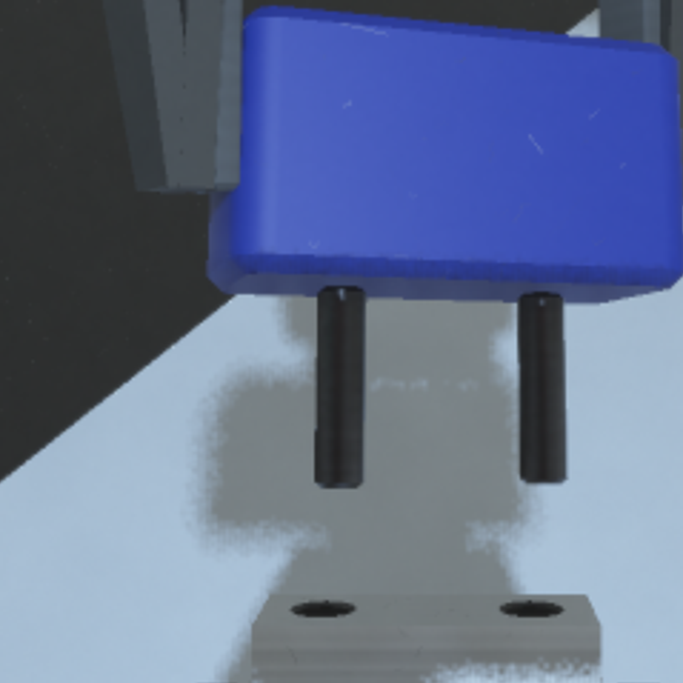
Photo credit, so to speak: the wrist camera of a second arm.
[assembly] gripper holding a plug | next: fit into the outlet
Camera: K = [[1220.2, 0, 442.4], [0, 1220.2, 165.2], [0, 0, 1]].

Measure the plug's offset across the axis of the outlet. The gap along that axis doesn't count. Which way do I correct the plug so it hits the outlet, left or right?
left
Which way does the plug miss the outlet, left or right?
right
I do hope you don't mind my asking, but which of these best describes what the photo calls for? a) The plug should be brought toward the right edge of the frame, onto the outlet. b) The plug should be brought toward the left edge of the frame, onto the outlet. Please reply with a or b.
b
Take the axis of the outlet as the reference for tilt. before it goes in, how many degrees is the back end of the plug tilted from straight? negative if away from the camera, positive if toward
-6°
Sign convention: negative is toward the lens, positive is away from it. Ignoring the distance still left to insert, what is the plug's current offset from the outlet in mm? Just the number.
-4.8
